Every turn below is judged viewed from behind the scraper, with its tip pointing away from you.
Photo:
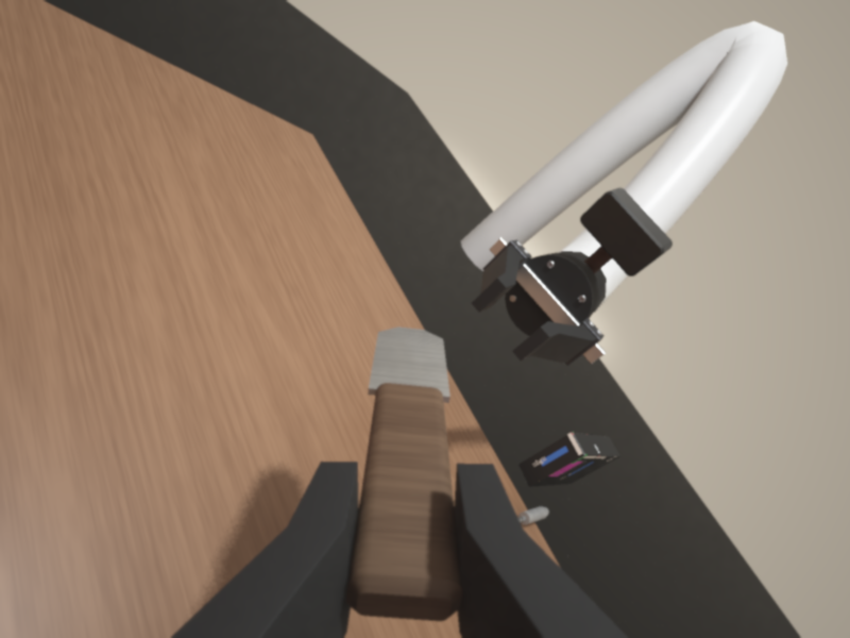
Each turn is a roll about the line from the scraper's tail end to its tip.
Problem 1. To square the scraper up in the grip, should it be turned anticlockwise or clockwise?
Anticlockwise
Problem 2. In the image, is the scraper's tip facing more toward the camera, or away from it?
Away
